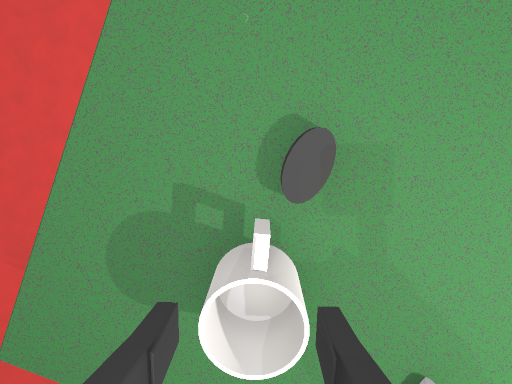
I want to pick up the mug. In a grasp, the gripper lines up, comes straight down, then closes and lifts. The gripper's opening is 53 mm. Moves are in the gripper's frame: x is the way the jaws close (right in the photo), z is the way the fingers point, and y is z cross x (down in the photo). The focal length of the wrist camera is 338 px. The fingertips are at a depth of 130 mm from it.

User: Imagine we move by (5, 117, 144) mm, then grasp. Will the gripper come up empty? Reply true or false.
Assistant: true

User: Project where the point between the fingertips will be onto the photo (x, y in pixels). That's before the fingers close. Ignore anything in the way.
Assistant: (259, 354)

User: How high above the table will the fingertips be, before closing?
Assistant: 30 mm

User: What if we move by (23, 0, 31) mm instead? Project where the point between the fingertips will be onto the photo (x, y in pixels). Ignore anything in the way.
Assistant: (298, 288)

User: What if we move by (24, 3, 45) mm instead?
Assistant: (298, 281)

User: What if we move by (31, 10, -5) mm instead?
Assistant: (329, 357)
